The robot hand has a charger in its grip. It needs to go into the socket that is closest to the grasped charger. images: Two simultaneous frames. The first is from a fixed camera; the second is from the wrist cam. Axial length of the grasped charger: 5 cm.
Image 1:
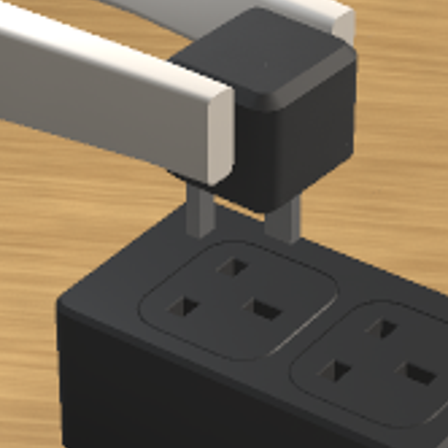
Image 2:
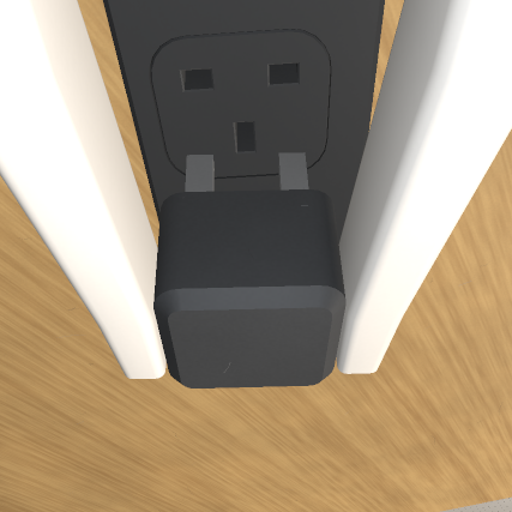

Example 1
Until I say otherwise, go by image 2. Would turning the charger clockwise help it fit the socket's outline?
No.

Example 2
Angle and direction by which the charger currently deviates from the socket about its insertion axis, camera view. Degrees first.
3° clockwise

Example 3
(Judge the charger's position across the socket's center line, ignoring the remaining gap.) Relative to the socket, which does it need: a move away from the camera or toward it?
toward

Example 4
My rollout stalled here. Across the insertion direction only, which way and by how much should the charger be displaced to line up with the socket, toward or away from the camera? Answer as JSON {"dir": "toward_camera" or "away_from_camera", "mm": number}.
{"dir": "toward_camera", "mm": 5.5}

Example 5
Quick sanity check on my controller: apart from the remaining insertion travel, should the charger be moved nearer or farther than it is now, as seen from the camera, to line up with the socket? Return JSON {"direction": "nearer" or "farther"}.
{"direction": "nearer"}
